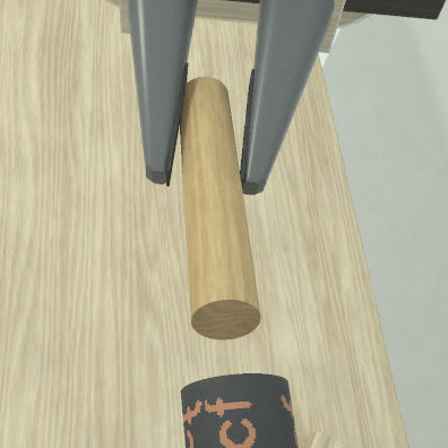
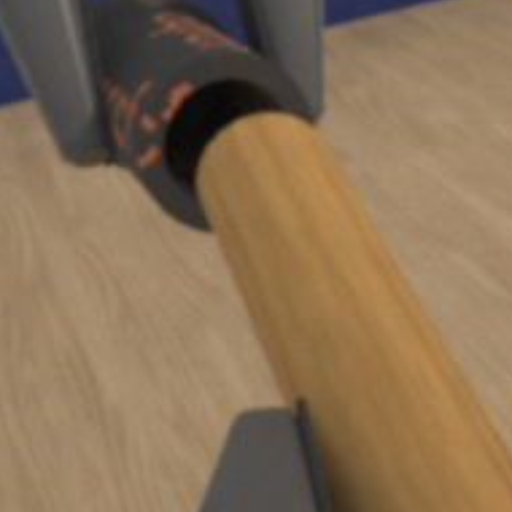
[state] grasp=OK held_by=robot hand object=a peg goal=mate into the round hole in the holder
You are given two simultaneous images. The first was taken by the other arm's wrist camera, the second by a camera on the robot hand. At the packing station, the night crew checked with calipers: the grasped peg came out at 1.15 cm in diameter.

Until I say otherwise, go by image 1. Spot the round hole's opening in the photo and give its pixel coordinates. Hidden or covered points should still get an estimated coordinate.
[234, 388]
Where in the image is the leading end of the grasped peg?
[225, 320]
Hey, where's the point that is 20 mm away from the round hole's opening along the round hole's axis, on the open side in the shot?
[220, 273]
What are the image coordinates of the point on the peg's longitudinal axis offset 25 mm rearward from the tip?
[214, 213]
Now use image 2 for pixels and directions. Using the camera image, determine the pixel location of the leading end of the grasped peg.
[263, 174]
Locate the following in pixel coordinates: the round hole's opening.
[227, 143]
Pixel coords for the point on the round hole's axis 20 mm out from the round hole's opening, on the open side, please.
[294, 198]
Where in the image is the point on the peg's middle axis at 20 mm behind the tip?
[331, 309]
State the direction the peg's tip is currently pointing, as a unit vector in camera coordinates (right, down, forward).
[-0.19, -0.35, 0.92]
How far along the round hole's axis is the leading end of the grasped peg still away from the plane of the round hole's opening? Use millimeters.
11.4 mm
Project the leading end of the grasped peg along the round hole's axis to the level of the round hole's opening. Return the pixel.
[227, 144]
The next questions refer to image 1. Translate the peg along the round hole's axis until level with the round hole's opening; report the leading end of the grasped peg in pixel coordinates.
[234, 388]
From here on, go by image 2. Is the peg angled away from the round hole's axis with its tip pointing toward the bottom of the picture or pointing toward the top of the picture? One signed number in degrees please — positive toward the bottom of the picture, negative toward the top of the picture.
-15
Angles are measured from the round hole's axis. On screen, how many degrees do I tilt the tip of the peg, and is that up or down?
15°, down
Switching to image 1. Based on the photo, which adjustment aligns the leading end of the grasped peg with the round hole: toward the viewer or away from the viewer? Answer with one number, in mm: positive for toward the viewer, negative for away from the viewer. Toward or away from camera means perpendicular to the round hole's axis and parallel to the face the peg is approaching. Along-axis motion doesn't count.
0.1
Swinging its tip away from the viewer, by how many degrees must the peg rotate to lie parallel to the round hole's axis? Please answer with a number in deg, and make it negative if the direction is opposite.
16
